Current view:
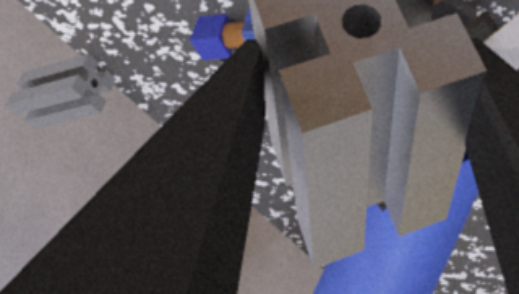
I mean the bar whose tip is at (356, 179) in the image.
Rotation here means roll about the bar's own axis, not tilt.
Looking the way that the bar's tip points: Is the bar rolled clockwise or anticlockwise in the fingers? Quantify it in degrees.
20 deg anticlockwise
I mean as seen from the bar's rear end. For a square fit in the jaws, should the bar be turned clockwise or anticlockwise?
clockwise
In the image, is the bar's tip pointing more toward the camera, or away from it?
away
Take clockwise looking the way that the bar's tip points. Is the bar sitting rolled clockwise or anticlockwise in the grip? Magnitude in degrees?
20 deg anticlockwise
